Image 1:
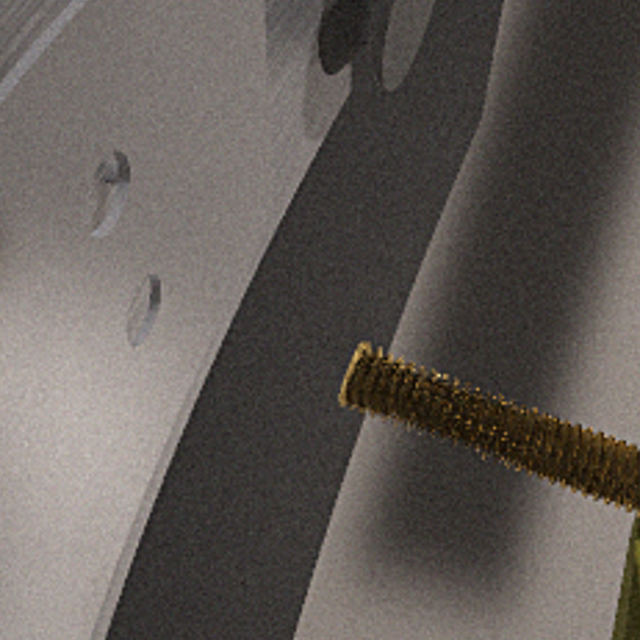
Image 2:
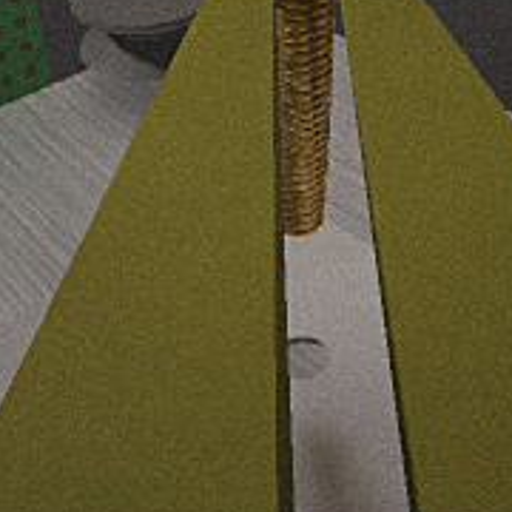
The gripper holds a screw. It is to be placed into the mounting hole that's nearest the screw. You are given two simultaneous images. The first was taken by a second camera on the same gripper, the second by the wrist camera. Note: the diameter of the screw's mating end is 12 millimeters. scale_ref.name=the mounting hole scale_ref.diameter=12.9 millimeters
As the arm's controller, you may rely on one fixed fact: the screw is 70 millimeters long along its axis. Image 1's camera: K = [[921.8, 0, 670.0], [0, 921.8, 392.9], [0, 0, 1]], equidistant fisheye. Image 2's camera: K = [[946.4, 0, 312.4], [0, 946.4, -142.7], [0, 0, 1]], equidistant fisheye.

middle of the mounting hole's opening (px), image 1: [144, 310]
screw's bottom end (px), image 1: [350, 373]
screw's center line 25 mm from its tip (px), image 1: [488, 425]
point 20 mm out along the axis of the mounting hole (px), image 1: [246, 341]
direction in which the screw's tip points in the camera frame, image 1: [-0.91, -0.35, -0.21]
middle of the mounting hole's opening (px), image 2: [302, 357]
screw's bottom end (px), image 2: [295, 220]
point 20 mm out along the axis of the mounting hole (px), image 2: [294, 295]
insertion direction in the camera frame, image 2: [0.07, 0.95, 0.32]
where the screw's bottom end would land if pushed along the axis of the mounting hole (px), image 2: [308, 346]
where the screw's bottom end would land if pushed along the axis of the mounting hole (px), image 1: [151, 314]

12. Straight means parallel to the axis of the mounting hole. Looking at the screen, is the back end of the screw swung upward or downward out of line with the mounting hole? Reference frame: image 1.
downward

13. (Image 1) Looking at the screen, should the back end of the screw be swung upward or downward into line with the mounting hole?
upward

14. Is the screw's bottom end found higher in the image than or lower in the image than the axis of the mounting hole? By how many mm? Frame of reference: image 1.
0.3 mm lower

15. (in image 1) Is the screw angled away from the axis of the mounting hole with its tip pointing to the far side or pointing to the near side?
near side

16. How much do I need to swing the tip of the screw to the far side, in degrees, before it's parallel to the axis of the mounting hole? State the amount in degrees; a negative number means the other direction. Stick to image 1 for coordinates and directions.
3

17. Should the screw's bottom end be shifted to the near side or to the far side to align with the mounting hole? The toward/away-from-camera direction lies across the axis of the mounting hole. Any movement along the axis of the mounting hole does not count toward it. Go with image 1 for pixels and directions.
near side

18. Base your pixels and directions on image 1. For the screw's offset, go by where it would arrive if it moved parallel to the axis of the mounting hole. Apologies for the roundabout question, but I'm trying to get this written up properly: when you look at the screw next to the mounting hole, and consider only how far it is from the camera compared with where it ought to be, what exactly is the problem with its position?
It's too far from the camera

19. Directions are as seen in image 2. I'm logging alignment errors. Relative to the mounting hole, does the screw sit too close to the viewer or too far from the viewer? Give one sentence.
It sits too far from the viewer.

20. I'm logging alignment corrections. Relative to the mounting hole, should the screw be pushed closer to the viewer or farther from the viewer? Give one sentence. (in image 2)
It should be pushed closer to the viewer.
